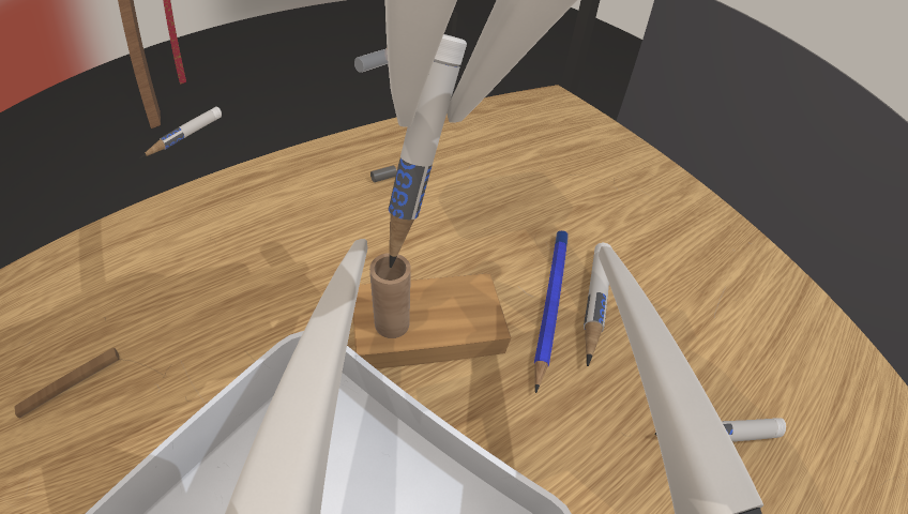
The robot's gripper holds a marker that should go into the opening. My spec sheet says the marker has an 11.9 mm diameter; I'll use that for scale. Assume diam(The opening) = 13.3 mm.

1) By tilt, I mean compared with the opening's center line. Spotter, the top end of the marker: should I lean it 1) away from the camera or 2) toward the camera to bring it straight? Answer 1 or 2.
2

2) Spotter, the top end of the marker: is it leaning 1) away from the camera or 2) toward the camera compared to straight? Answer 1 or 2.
1

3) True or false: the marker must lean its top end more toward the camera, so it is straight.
True

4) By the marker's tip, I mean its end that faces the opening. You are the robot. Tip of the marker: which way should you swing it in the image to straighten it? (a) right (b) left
a

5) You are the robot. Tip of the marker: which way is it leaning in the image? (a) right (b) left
b

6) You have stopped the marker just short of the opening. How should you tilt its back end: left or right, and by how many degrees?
Left, 12°
